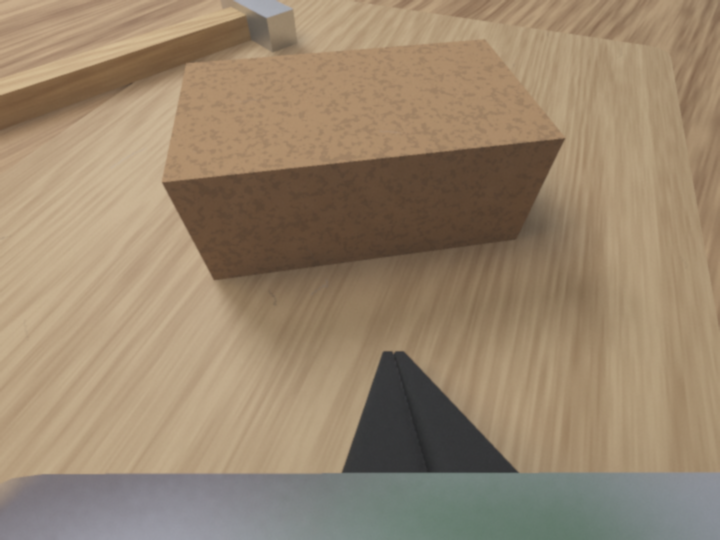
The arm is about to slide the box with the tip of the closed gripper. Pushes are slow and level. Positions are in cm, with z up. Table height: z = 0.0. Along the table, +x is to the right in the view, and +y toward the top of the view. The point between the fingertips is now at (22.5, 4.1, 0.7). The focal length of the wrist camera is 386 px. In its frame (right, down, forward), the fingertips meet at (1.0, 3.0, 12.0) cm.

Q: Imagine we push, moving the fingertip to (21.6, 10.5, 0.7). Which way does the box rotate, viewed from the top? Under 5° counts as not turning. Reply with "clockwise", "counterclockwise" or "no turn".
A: no turn

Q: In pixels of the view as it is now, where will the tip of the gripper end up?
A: (362, 219)

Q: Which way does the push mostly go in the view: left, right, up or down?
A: up
